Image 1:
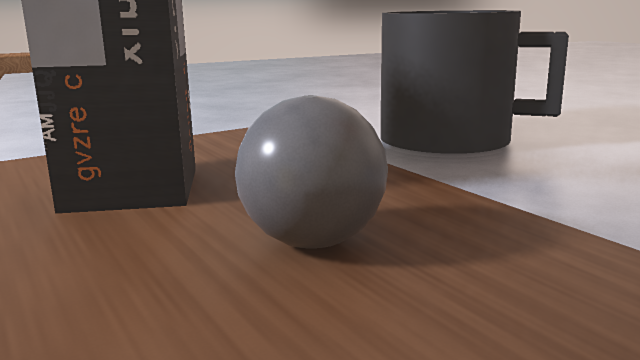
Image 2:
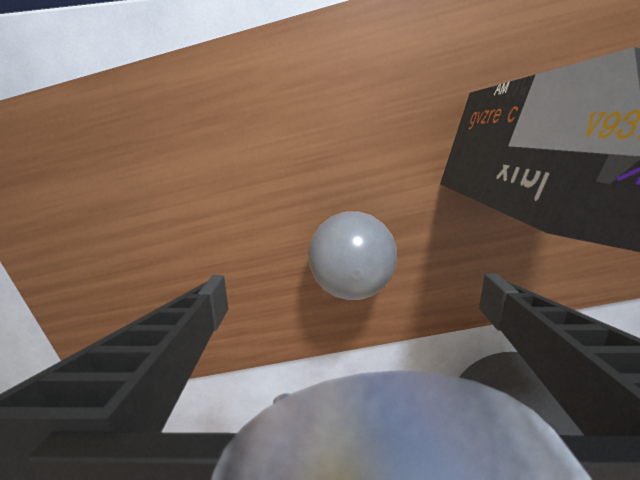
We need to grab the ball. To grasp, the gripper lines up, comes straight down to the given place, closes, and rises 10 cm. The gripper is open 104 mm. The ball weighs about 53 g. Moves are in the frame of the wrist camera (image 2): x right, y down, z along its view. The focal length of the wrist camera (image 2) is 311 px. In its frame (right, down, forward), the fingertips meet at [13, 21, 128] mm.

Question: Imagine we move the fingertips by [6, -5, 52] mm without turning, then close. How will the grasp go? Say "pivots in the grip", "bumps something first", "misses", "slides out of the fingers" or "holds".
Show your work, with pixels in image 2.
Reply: Open fingertips: [264, 267] and [445, 266]
Their height above the table: 45 mm
Way in: clear.
The fingers overlap it by 10 mm from their tips.
They meet a corner or a slope.
That's too steep for friction to hold.
Answer: slides out of the fingers
